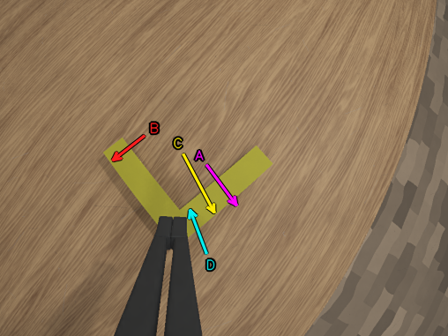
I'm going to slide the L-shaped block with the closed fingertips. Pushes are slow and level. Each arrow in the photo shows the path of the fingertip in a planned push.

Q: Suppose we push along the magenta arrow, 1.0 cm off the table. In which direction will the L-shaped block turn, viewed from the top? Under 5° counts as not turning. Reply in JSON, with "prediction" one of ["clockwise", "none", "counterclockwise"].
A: {"prediction": "clockwise"}
